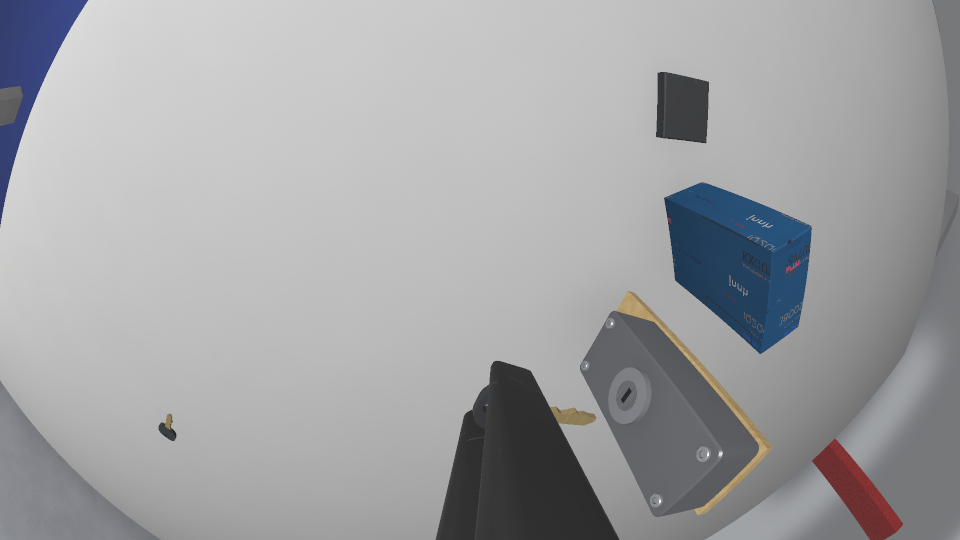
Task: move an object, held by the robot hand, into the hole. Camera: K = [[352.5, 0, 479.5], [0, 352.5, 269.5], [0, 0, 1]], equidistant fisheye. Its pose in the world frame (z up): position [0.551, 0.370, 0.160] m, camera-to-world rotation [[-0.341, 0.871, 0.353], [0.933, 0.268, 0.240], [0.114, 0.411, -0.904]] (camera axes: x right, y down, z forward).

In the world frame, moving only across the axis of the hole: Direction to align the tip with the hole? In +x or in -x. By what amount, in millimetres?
2.8 mm -x

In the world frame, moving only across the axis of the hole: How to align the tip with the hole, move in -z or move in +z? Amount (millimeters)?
11.2 mm -z

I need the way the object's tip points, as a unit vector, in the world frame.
[0.00, 1.00, 0.00]

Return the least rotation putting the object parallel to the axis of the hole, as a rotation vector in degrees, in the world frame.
[0, 0, 0]

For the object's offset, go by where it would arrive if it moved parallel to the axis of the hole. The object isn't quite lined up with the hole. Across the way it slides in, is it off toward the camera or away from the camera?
toward

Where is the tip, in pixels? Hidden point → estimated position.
[594, 417]

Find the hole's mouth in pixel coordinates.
[626, 395]

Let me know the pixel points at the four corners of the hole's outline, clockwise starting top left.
[629, 387], [631, 391], [623, 403], [620, 399]

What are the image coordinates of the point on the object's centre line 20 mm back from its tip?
[544, 412]

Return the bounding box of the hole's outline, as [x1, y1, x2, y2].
[620, 387, 631, 403]

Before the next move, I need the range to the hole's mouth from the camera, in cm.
14.4 cm

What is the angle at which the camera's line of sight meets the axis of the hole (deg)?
48.4

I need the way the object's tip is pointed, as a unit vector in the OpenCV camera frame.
[0.93, 0.27, 0.24]

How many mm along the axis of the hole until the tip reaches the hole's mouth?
19.3 mm

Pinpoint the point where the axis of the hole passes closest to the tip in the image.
[587, 390]
